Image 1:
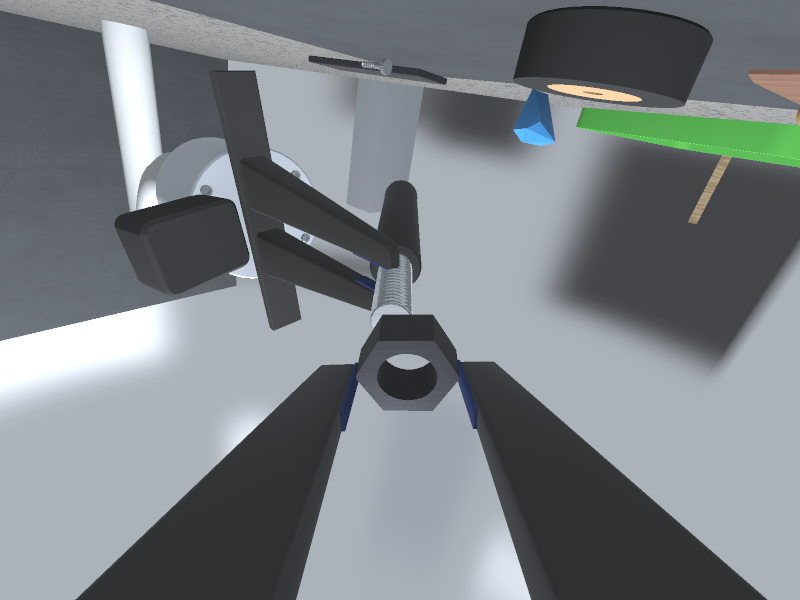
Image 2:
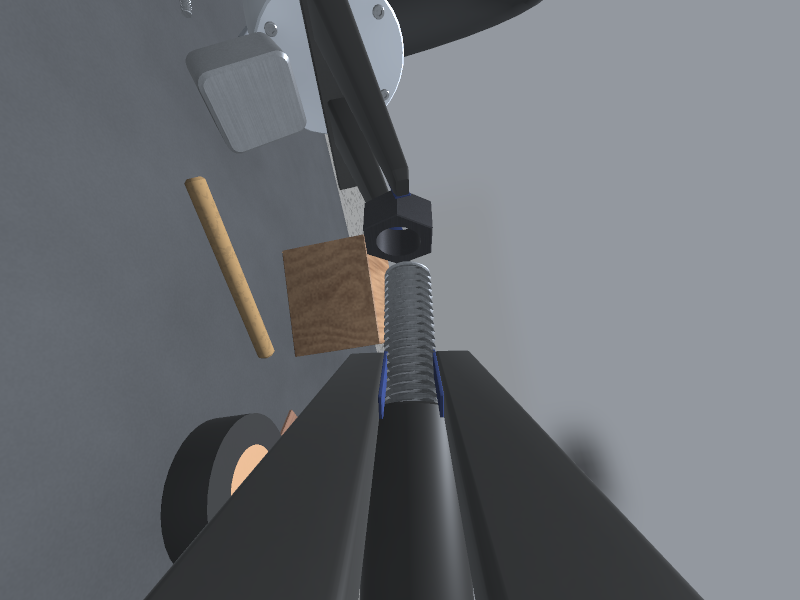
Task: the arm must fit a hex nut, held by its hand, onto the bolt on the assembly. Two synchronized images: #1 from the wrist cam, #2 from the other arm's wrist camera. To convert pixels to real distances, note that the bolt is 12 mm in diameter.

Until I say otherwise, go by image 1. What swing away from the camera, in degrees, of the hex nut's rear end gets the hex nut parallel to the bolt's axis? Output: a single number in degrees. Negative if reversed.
-0.6

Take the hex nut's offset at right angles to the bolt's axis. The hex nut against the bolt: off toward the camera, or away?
toward the camera

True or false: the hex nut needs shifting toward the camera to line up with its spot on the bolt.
False
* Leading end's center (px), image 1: (408, 348)
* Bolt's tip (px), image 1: (391, 321)
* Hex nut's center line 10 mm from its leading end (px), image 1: (407, 377)
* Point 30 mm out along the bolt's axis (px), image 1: (385, 402)
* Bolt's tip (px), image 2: (407, 274)
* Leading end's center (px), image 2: (398, 242)
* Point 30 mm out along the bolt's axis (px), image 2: (405, 193)
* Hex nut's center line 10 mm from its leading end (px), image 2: (398, 216)
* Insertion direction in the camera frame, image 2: [0.02, 0.84, -0.54]
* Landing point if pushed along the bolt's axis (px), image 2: (399, 285)
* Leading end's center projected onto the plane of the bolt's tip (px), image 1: (408, 314)

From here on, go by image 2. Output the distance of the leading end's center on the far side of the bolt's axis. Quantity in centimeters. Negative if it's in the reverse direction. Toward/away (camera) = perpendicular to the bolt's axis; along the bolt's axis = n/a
0.48
